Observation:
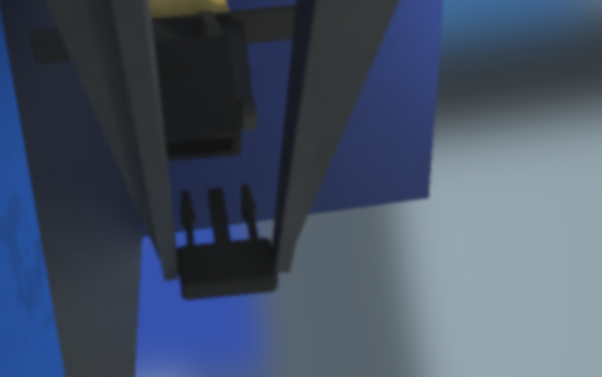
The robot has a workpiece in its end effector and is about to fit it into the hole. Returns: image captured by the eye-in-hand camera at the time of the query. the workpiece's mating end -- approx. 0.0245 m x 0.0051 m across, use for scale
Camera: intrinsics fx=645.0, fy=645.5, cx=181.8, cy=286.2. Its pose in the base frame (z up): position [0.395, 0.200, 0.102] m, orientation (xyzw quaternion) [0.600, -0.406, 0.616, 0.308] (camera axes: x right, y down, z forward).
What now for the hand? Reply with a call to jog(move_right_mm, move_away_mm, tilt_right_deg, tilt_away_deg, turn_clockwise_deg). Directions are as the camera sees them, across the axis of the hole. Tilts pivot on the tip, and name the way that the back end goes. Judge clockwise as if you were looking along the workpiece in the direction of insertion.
jog(-6.7, -21.3, -2, 8, 0)
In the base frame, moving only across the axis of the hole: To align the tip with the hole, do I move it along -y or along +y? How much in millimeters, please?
+y, 22 mm
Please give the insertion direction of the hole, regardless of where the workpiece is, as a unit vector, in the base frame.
[1.00, 0.00, 0.04]
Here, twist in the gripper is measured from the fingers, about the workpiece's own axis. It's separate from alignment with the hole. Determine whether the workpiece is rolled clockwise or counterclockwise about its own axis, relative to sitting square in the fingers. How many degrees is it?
Counterclockwise, 0.2°
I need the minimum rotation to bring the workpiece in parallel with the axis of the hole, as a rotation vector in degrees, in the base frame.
[0, -3, 8]
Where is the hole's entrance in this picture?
(190, 147)
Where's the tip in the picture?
(215, 192)
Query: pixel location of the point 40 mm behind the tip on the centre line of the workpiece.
(229, 289)
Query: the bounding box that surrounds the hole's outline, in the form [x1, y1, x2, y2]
[146, 137, 232, 157]
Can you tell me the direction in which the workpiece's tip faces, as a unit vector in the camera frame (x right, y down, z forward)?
[-0.08, -0.79, 0.61]
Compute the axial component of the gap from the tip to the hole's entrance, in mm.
1 mm
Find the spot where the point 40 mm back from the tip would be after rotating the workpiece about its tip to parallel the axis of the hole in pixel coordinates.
(224, 300)
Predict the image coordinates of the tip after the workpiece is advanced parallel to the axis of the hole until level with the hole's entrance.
(214, 189)
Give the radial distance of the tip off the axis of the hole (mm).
22 mm
